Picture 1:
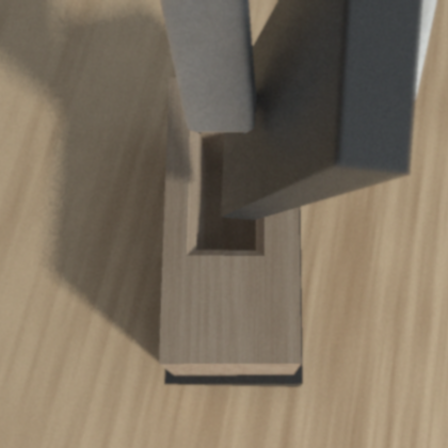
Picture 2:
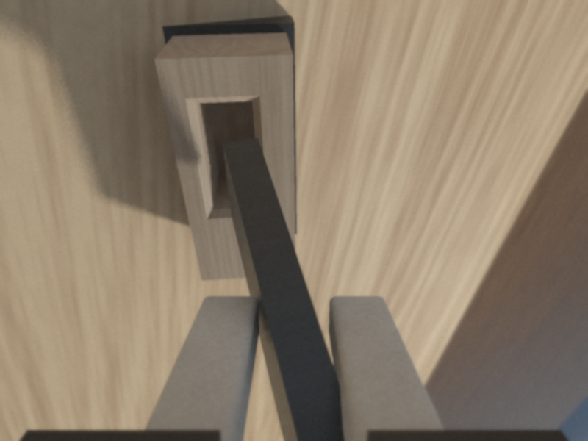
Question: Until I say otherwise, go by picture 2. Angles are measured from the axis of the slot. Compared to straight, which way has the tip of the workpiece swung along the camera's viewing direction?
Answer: Toward the camera
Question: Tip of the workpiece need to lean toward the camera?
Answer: No
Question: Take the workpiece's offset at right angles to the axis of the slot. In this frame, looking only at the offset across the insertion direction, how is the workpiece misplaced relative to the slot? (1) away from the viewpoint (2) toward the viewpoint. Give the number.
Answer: 2
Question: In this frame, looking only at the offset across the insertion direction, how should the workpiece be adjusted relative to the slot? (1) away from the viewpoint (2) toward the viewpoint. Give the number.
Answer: 1
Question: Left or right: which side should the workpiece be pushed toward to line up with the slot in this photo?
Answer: left
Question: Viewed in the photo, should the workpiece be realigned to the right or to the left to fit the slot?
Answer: Left
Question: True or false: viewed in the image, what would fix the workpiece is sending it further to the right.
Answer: False
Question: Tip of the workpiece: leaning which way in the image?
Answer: Left
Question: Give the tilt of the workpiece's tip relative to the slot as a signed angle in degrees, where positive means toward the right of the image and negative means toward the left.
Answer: -14°
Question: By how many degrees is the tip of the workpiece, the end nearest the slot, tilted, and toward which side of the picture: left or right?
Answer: 14° to the left
